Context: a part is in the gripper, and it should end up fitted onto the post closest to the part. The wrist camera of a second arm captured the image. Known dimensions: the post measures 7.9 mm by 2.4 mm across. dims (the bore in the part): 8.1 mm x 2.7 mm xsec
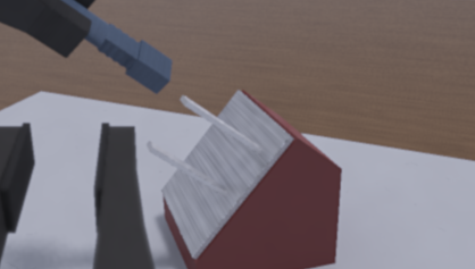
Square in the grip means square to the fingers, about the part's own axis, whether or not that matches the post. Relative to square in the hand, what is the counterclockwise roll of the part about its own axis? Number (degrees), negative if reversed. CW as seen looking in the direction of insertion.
+2
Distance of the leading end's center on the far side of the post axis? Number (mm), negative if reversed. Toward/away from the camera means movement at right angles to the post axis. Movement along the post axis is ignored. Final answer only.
+4.3
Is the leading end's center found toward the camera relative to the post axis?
No
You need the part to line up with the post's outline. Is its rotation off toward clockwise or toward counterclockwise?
It's off toward clockwise.
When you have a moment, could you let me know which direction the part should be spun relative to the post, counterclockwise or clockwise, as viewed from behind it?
Counterclockwise
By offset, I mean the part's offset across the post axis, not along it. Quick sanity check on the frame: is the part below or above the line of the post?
Above
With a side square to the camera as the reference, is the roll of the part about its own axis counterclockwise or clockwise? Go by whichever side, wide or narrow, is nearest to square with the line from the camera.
Clockwise
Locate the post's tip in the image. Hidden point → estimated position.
x=183, y=100
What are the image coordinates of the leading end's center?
x=164, y=77
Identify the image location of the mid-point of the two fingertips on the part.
x=84, y=21
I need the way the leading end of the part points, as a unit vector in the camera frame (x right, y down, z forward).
[0.80, 0.49, 0.34]
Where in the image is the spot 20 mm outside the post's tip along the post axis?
x=144, y=74
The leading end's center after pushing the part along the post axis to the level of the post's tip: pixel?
x=185, y=90
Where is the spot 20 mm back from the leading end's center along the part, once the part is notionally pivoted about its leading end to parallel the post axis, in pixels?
x=124, y=50
